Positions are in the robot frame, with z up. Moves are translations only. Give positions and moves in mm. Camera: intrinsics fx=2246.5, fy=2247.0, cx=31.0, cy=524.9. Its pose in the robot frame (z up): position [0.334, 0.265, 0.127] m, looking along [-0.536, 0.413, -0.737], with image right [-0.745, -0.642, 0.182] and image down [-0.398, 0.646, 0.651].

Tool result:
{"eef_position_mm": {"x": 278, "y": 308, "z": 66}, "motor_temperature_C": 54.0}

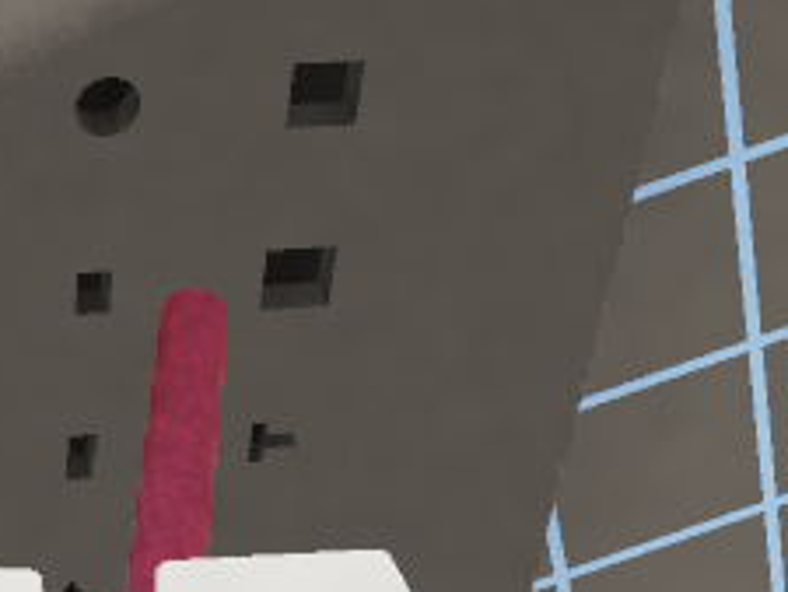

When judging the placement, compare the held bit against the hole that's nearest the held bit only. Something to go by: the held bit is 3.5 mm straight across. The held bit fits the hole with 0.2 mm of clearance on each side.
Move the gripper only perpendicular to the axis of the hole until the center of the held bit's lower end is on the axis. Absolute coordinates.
{"x": 279, "y": 308, "z": 66}
